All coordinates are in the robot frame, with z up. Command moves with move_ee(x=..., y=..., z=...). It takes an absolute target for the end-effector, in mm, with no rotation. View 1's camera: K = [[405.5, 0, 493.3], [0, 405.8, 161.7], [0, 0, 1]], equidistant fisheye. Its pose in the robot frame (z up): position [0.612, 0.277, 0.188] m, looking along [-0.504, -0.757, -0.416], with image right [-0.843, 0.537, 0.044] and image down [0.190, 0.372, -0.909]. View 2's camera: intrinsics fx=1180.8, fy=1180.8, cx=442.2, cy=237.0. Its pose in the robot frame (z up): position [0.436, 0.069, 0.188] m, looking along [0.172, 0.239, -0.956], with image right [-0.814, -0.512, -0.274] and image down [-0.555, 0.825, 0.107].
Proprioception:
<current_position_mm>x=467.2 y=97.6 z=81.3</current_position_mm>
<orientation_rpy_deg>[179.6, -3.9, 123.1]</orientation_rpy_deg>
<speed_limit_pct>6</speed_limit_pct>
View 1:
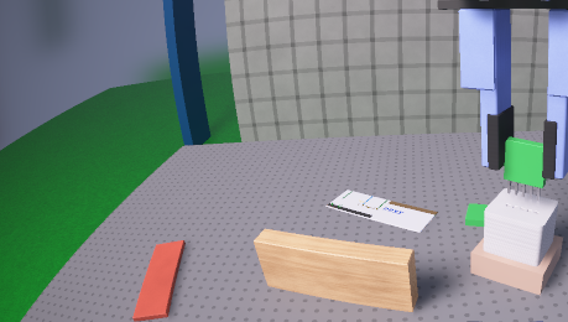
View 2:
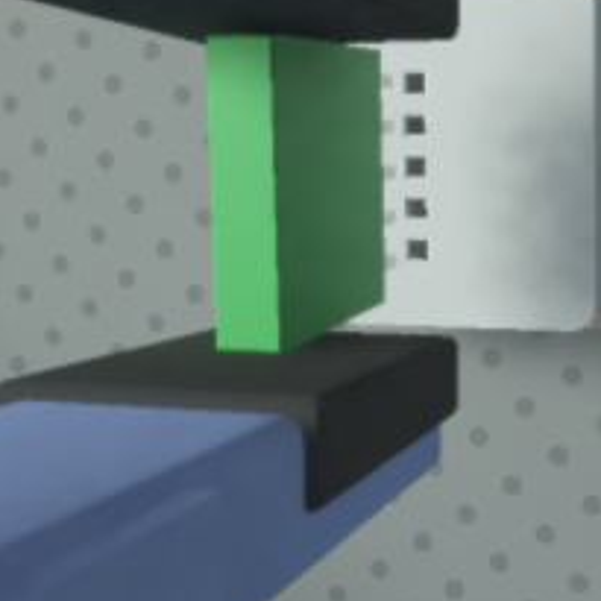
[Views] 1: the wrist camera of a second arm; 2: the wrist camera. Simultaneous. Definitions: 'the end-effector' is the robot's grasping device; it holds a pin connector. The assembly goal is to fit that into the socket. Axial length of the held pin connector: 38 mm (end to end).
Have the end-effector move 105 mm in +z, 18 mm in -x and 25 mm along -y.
move_ee(x=449.2, y=72.6, z=186.3)
